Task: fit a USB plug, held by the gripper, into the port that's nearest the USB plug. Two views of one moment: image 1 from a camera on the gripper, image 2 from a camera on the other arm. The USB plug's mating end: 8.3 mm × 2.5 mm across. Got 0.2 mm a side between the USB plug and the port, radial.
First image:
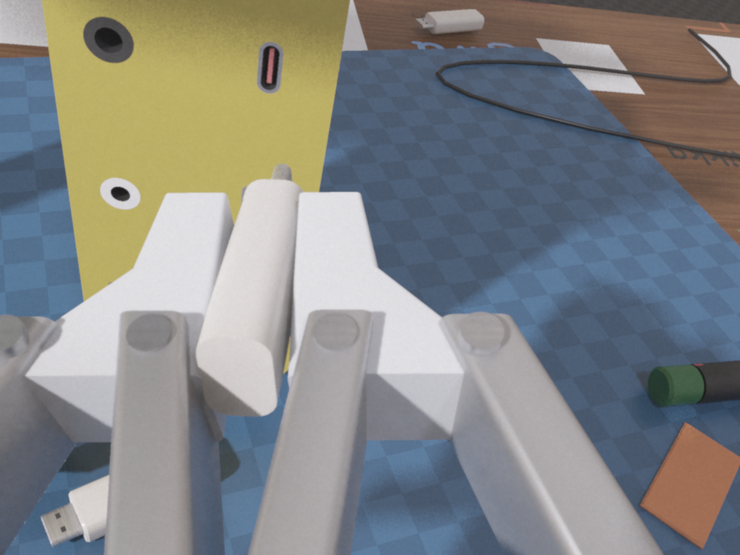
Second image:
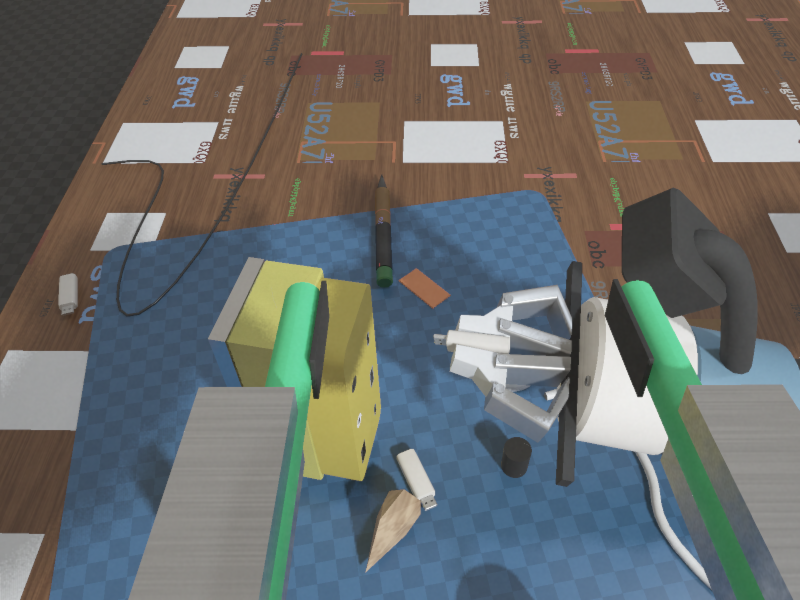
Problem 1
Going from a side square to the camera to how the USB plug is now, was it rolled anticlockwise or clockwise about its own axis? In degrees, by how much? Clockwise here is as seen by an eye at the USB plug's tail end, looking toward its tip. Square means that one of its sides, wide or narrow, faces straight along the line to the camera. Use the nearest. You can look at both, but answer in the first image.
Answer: 16° anticlockwise
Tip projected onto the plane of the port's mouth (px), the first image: [304, 71]
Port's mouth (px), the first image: [269, 68]
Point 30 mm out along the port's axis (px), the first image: [244, 171]

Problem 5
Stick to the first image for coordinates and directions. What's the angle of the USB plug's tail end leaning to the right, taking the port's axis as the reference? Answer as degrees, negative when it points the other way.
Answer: -2

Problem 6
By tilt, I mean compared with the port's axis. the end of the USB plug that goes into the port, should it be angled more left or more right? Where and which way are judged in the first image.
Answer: left
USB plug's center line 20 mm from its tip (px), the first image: [262, 275]

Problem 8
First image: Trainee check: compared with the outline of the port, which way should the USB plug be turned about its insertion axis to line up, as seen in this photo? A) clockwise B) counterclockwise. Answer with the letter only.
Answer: A

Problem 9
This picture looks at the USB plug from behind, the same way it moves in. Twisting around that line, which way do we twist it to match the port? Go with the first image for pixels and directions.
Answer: Clockwise.
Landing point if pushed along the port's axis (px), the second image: [370, 329]

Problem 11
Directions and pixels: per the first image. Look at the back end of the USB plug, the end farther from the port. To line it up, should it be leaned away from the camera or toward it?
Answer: Away
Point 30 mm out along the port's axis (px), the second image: [426, 348]
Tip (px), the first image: [284, 188]
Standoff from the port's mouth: 33.0 mm
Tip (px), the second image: [434, 339]
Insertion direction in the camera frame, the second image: [-0.98, -0.14, 0.15]
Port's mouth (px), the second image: [367, 339]
